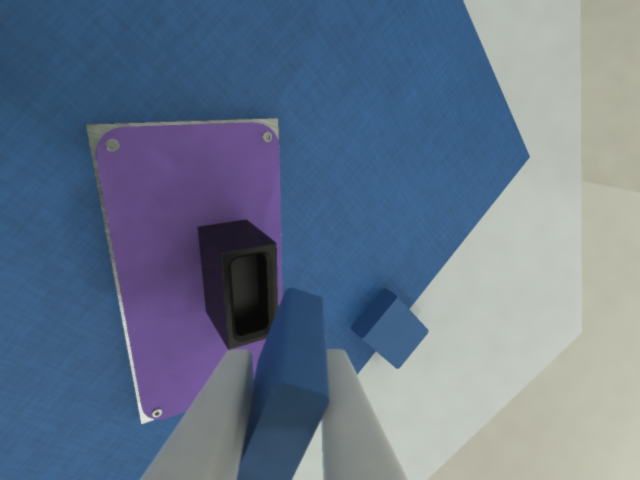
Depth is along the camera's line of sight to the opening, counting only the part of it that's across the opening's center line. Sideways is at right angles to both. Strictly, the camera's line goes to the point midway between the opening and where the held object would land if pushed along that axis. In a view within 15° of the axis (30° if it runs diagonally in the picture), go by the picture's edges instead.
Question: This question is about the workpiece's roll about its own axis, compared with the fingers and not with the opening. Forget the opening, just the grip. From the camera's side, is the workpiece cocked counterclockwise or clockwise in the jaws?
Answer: clockwise
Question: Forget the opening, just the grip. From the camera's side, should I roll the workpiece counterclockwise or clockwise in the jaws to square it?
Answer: counterclockwise
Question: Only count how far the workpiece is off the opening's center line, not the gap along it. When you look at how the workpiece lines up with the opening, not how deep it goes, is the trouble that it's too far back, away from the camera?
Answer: Yes
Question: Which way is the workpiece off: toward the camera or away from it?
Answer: Away from the camera, 1.6 mm.
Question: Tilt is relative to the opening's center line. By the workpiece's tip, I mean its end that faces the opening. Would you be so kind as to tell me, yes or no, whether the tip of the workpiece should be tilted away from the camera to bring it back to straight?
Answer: No
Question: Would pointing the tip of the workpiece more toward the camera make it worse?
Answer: No
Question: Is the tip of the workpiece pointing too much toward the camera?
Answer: No
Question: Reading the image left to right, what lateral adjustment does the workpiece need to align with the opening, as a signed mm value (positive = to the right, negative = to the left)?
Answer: -1.7 mm
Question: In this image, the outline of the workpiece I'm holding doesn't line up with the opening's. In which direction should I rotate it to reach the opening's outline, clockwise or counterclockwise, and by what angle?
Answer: Counterclockwise, 20°.
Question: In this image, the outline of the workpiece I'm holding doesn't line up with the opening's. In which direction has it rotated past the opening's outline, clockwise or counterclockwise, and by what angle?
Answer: Clockwise, 20°.
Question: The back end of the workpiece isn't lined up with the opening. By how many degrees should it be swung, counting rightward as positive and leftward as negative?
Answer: +24°
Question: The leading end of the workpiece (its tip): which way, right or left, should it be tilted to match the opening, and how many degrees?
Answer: Left, 24°
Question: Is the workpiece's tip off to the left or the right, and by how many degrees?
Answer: The right, 24°
